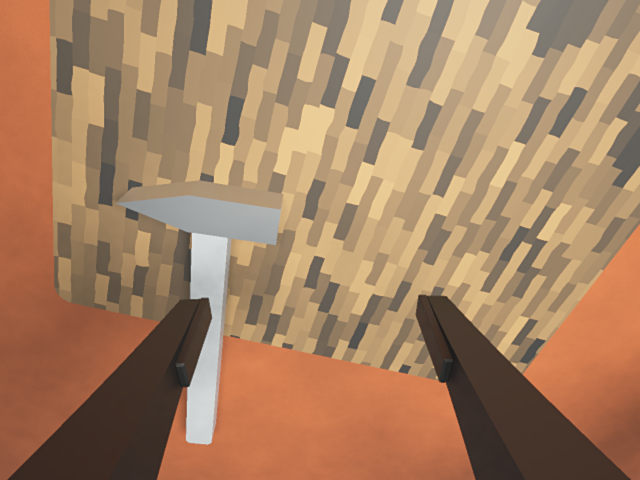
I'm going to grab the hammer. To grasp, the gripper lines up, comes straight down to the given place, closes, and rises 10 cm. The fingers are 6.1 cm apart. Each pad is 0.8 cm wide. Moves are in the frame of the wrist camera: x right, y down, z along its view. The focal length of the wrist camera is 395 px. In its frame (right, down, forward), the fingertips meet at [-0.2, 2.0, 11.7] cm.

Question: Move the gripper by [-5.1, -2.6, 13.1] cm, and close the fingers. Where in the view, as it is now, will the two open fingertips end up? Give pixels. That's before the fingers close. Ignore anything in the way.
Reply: [187, 230] and [284, 229]

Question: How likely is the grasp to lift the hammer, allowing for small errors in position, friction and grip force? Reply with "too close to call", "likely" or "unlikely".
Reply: likely
